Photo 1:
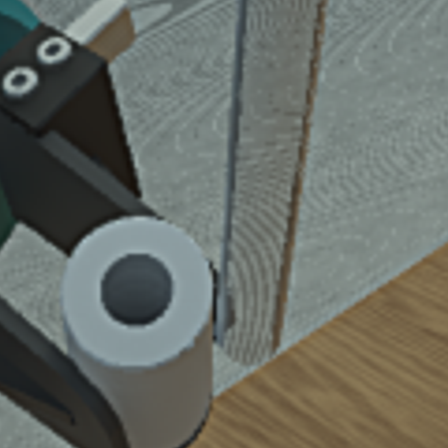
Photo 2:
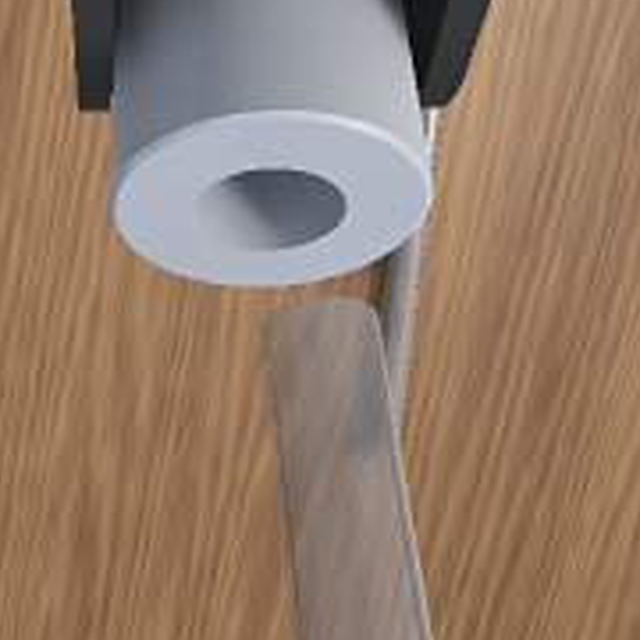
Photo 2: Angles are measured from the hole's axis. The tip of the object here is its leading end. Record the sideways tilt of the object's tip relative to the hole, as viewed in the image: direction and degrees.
Left, 2°
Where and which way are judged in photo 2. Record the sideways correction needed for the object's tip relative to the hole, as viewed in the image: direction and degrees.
Right, 2°
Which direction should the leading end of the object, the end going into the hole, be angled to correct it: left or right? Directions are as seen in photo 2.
right
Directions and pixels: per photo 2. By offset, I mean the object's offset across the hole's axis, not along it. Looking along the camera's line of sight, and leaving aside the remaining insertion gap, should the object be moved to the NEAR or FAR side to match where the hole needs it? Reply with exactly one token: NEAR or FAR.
NEAR
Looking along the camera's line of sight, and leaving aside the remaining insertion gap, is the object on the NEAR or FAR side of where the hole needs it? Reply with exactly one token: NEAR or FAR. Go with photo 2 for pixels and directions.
FAR
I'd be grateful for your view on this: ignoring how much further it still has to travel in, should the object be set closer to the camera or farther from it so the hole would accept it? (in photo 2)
closer
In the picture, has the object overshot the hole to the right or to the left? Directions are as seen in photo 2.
It has overshot to the right.
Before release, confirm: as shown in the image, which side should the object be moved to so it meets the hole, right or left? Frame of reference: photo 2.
Left
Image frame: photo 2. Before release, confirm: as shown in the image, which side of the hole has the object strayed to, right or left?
Right
